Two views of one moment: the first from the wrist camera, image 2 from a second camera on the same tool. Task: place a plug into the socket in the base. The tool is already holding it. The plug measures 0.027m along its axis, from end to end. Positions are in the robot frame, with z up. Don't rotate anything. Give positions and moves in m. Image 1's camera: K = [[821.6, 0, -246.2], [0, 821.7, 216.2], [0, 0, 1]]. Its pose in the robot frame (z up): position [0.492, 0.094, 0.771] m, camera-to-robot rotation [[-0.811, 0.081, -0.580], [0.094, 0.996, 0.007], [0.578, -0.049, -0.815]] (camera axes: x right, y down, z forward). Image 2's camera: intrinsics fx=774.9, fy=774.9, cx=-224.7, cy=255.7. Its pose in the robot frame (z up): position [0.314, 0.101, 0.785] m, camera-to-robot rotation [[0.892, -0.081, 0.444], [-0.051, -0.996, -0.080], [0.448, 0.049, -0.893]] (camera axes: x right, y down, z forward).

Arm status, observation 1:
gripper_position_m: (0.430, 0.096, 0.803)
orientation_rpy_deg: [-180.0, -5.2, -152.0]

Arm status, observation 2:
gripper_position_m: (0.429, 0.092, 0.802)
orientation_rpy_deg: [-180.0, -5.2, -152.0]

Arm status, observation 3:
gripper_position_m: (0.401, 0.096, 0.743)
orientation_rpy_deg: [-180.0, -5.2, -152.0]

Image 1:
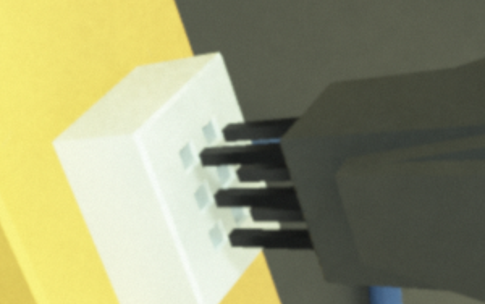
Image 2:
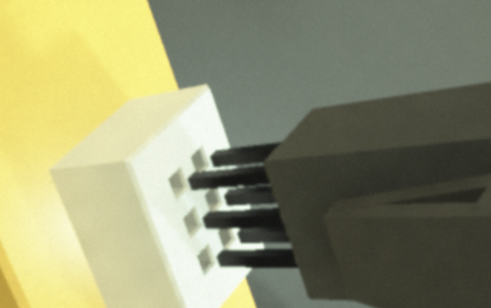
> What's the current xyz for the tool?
(0.401, 0.096, 0.743)
